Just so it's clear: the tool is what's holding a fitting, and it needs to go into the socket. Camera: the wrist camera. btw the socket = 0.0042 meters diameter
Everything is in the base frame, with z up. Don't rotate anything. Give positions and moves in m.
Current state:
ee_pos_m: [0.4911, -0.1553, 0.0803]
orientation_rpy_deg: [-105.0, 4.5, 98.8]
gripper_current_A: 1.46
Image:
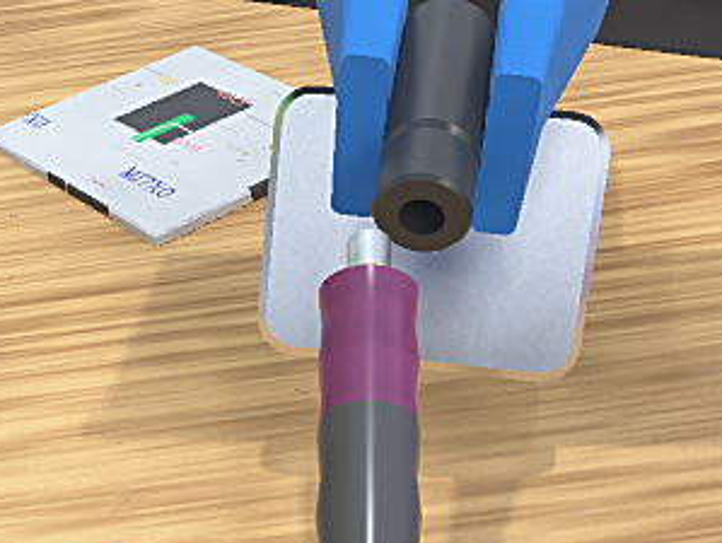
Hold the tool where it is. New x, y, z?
[0.4911, -0.1553, 0.0803]
